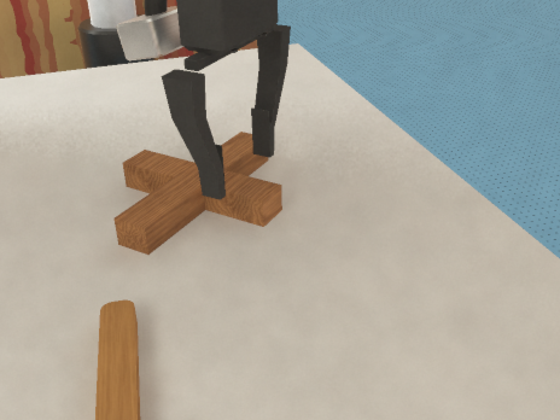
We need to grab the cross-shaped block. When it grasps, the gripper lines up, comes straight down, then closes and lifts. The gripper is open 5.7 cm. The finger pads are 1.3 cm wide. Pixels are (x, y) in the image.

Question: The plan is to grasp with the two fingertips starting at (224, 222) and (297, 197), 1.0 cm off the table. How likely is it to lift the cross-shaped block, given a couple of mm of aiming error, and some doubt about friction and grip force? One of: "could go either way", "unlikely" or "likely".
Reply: could go either way
